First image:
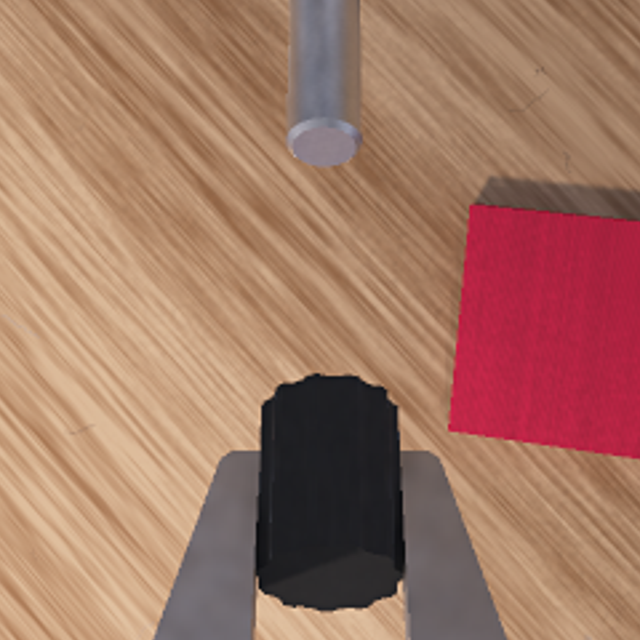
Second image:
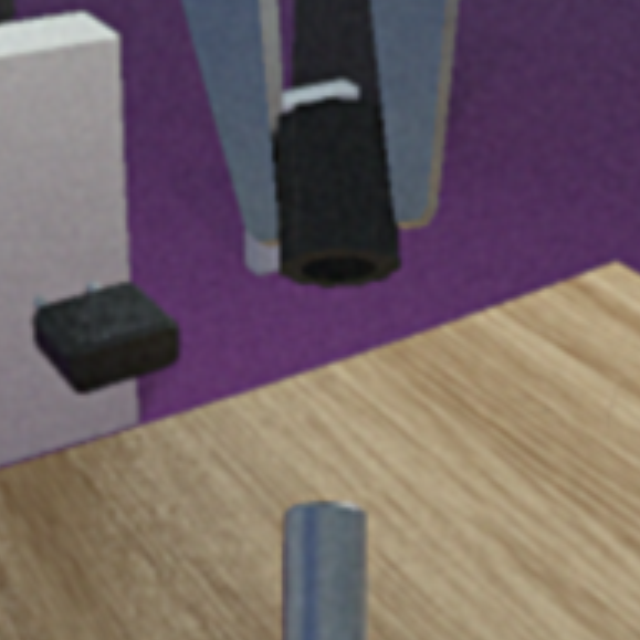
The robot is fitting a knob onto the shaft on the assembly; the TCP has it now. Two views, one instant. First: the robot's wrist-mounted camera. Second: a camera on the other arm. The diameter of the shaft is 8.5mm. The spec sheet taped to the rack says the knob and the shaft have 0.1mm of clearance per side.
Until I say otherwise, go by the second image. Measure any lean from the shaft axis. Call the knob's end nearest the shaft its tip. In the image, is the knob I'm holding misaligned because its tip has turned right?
Yes
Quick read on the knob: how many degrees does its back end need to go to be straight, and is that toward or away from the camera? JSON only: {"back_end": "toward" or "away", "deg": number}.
{"back_end": "away", "deg": 5}
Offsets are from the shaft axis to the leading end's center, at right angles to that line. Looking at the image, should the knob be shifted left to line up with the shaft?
Yes
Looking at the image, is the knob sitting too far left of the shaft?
No
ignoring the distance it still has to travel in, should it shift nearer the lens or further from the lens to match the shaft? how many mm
nearer the lens, 7 mm
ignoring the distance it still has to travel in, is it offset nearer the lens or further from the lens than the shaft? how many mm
further from the lens, 7 mm
